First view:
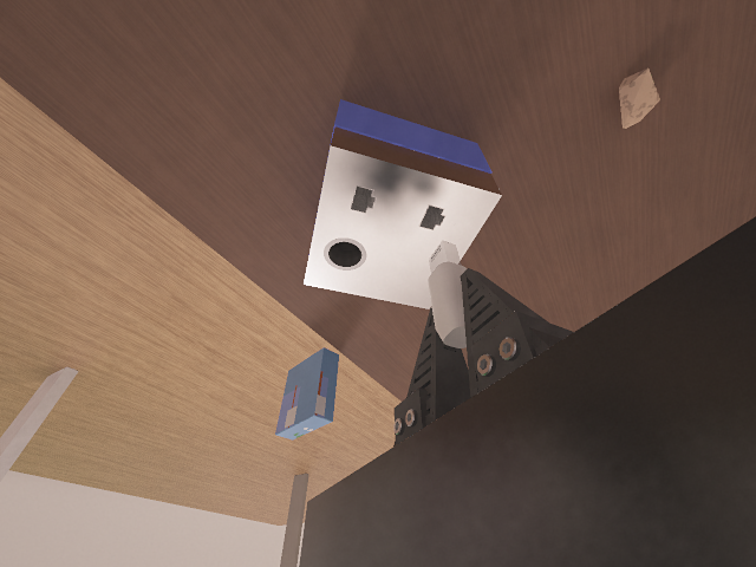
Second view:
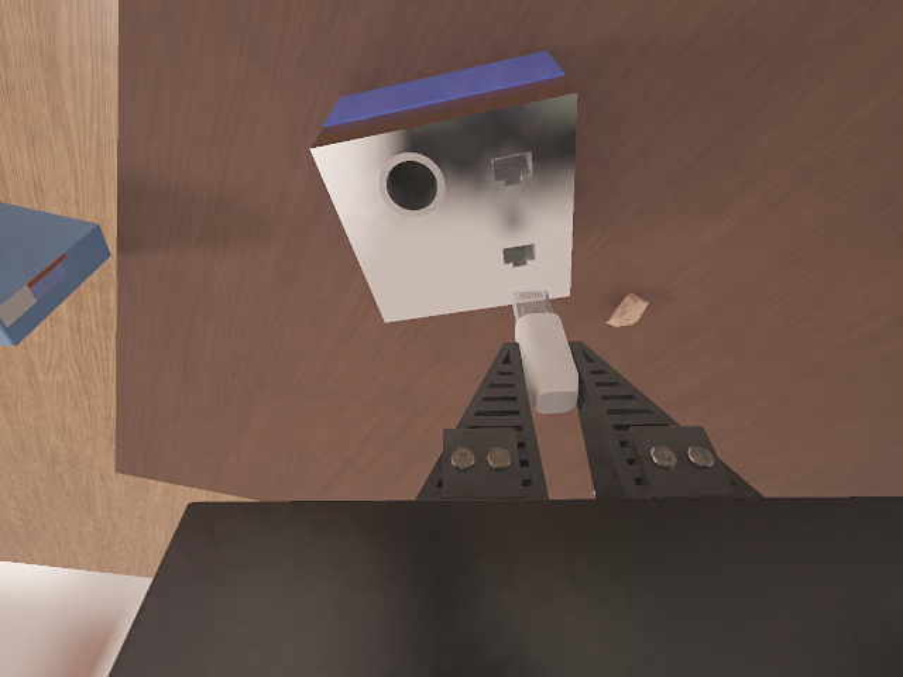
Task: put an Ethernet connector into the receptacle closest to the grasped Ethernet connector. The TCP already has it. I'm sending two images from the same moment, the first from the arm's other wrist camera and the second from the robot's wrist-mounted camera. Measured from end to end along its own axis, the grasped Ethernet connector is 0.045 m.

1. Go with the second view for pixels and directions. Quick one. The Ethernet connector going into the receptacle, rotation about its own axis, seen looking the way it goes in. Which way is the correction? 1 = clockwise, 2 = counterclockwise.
2
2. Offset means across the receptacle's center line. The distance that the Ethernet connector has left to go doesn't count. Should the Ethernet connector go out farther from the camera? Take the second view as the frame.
No
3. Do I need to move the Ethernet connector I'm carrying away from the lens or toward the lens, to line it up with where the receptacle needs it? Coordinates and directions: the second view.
I need to move it toward the lens.
